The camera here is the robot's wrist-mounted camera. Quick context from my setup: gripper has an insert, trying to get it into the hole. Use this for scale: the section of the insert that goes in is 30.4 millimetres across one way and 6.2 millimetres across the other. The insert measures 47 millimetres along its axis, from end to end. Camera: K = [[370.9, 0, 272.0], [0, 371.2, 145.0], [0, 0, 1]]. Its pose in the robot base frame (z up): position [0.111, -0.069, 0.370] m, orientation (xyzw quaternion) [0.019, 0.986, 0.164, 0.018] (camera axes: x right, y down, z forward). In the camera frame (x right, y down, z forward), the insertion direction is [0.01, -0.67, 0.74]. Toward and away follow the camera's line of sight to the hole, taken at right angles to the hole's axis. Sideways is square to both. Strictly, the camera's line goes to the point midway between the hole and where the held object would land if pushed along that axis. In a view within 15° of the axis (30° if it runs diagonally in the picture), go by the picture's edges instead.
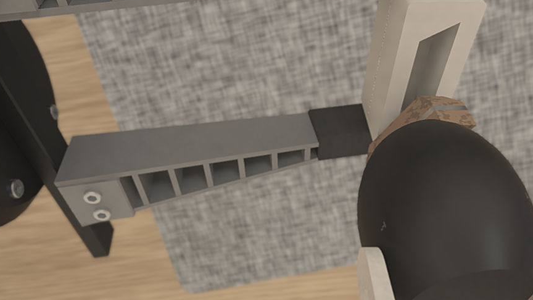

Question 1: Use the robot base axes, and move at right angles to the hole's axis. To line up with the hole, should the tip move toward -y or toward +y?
-y

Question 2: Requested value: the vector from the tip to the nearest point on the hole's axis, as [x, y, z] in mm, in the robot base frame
[-3.9, -9.8, 4.2]

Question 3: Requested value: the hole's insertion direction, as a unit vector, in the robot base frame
[0.00, -0.39, -0.92]

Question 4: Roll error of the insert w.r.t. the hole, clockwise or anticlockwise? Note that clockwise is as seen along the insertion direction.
Clockwise

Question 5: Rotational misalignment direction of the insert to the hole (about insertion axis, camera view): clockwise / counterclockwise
clockwise

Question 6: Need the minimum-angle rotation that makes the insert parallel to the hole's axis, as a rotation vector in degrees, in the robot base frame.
[0, -1, 0]

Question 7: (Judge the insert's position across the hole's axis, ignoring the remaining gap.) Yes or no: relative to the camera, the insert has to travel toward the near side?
Yes

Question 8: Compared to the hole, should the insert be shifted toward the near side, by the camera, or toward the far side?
Toward the near side, 7.4 mm.

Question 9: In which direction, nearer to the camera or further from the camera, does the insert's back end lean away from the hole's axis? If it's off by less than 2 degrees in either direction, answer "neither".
neither

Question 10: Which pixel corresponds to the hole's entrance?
[422, 87]

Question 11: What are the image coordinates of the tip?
[399, 125]

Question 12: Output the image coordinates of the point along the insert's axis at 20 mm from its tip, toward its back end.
[421, 182]

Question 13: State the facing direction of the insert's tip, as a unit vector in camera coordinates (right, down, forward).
[0.02, -0.67, 0.75]

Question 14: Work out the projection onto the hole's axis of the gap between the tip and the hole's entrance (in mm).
1.4

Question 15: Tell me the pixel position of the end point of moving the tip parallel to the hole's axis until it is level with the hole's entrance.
[398, 122]

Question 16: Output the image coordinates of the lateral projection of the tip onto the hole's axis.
[424, 90]

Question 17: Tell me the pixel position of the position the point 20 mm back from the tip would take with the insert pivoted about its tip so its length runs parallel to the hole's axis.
[422, 182]
